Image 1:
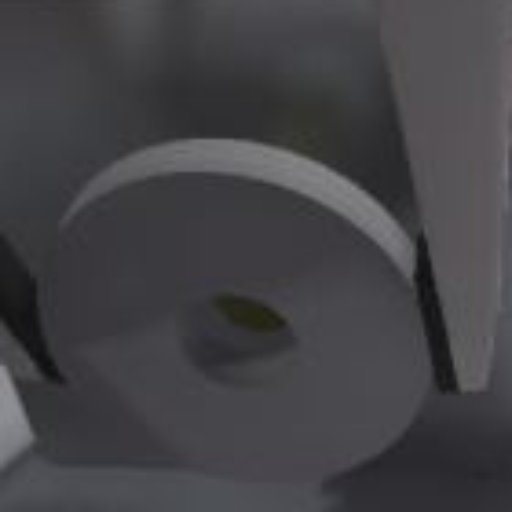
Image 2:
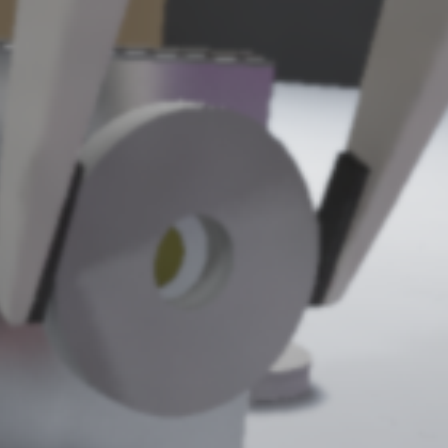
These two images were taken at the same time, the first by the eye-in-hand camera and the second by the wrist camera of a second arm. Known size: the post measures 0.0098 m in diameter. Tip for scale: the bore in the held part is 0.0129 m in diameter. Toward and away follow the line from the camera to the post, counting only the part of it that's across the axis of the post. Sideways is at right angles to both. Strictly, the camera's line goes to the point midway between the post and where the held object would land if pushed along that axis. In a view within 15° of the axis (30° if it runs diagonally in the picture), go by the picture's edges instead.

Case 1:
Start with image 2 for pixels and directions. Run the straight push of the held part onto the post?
Yes. It's lined up and straight, so push it straight on.
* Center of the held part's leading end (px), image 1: (250, 307)
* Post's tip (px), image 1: (255, 297)
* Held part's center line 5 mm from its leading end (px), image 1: (241, 335)
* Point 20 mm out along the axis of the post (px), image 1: (215, 411)
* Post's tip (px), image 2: (155, 255)
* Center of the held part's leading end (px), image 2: (168, 253)
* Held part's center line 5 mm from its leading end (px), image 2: (188, 260)
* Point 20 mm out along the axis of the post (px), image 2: (235, 284)
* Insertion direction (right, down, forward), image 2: [-0.50, -0.10, 0.86]
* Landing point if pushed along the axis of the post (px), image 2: (156, 249)
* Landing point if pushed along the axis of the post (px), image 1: (255, 291)
